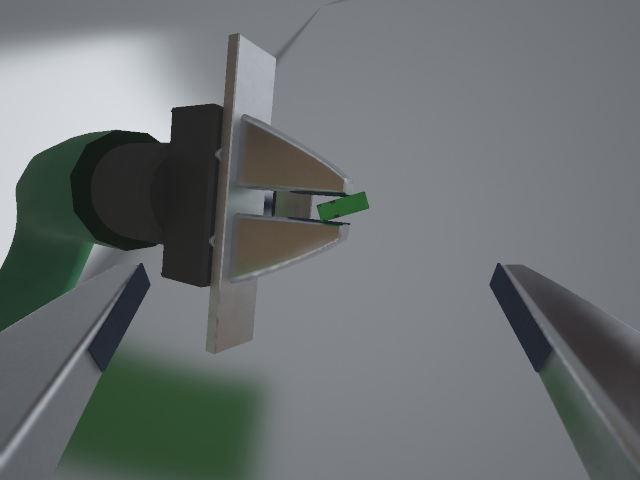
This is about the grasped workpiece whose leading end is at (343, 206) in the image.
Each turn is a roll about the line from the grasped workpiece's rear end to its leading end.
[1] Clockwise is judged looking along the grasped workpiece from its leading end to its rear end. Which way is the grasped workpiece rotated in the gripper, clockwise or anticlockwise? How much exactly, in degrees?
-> 21.6° anticlockwise
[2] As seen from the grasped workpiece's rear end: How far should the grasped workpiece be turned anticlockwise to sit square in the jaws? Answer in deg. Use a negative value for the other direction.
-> 21.6
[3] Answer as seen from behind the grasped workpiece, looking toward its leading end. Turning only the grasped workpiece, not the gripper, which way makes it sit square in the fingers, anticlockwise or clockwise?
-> anticlockwise
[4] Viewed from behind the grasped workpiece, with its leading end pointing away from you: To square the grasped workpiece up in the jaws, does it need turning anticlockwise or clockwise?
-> anticlockwise
